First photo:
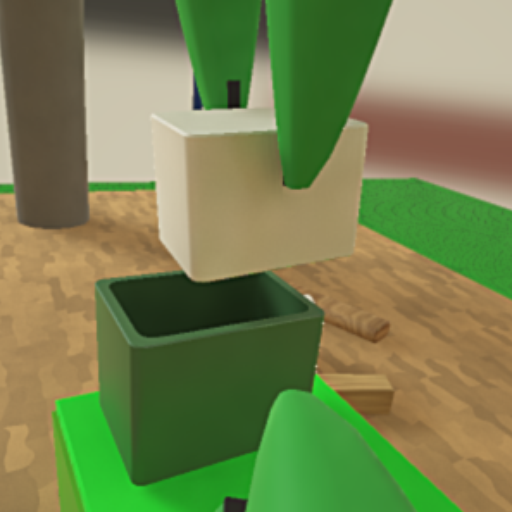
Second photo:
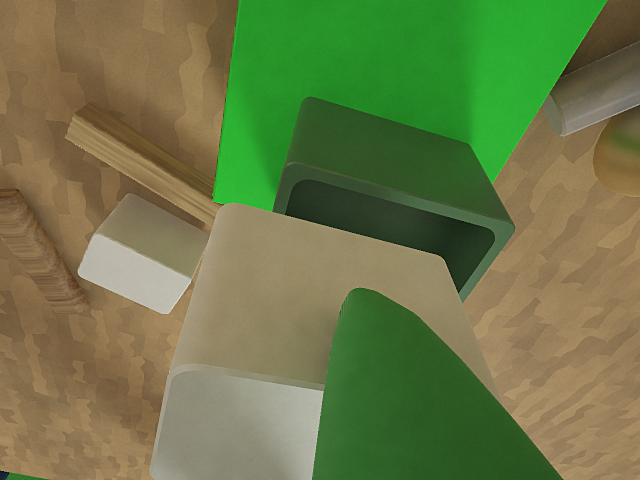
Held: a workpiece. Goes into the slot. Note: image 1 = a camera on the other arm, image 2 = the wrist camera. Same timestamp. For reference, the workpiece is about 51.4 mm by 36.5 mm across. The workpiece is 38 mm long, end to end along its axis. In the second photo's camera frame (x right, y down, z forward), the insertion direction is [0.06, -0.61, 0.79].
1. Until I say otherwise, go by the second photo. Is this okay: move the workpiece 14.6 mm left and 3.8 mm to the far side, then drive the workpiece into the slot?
No. That move goes the wrong way. Swing the workpiece's rear end 5 degrees left, pivoting on its leading end. Twist it 3 degrees counterclockwise, as seen from its rear end. Move the workpiece 14.6 mm right and 3.8 mm to the far side. Then guide it straight in.
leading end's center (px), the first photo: [255, 246]
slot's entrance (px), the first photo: [208, 296]
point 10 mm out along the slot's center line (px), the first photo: [210, 265]
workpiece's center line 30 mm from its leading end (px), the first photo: [257, 146]
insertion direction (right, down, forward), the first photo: [-0.10, 0.91, 0.40]
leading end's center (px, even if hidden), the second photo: [315, 288]
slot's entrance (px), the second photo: [374, 261]
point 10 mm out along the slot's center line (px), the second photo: [376, 287]
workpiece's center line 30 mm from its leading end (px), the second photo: [319, 409]
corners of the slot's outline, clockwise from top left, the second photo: [295, 174], [502, 231], [435, 326], [265, 286]
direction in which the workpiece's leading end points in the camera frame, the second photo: [-0.03, -0.62, 0.79]
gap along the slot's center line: 14.5 mm
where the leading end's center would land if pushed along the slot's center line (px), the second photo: [319, 249]
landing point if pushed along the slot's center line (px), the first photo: [251, 289]
